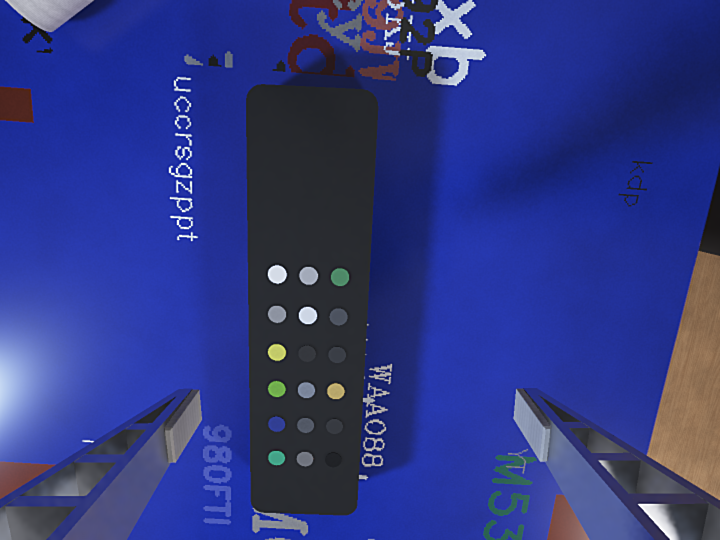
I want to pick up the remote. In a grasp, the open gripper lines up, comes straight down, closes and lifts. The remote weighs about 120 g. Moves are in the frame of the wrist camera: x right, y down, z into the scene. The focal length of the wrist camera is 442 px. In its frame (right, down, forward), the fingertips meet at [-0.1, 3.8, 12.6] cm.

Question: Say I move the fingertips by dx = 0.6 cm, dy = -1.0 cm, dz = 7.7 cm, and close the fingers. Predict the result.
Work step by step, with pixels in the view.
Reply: Open fingertips: [273, 330] and [468, 330]
Their height above the table: -0.8 cm
Way in: a finger hits the remote at [260, 343].
Answer: A finger hits the remote on the way in.

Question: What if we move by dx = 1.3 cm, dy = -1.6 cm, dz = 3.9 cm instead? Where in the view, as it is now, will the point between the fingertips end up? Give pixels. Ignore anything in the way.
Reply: [392, 329]
